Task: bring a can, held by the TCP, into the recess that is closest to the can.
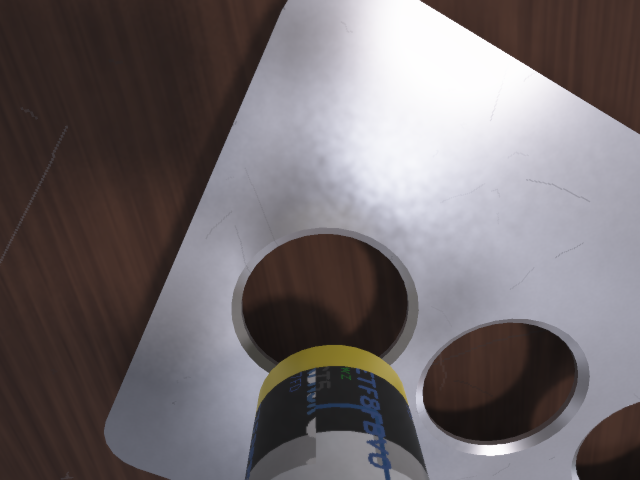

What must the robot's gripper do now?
Shift the can 16.0 mm towards the camera. Then push it straight in.
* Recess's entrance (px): (325, 314)
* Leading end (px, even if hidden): (331, 399)
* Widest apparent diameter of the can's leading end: 127 px
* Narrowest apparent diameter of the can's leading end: 99 px
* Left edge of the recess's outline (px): (240, 317)
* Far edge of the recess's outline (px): (327, 382)
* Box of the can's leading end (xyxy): [268, 347, 394, 446]
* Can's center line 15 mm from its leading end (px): (334, 456)
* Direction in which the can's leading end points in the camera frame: [-0.01, -0.38, 0.93]
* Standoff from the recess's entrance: 9.5 mm
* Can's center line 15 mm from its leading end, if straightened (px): (334, 456)
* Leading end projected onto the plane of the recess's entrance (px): (330, 371)
